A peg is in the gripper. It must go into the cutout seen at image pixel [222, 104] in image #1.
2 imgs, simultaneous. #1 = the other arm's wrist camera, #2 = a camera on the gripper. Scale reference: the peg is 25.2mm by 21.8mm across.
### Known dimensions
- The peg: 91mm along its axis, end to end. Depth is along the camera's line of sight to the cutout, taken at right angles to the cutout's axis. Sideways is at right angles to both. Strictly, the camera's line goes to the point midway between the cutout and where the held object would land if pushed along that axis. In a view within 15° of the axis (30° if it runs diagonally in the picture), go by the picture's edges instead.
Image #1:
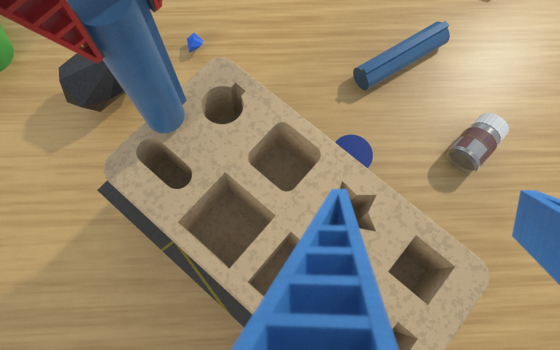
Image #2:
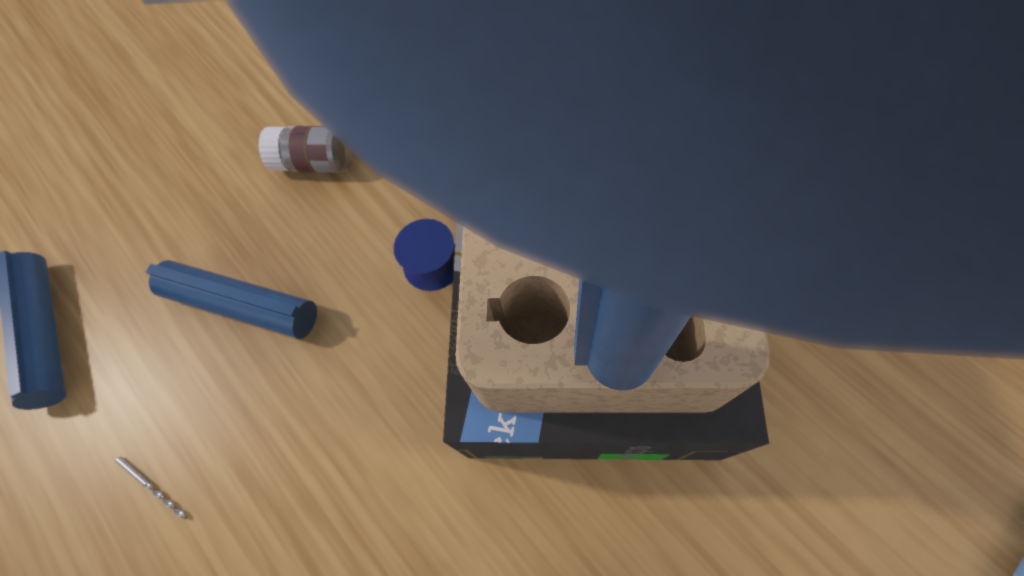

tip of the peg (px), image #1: (165, 115)
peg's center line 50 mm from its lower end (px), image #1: (137, 65)
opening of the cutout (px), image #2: (533, 309)
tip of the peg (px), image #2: (620, 355)
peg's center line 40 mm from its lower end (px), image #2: (637, 312)
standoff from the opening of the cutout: 4.7 mm
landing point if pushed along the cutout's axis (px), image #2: (619, 359)
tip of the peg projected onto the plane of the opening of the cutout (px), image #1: (167, 118)
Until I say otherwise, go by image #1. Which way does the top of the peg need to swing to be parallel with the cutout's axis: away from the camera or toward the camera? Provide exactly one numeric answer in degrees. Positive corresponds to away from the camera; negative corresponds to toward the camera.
-1
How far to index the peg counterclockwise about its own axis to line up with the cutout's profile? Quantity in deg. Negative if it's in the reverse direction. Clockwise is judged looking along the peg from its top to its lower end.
-1
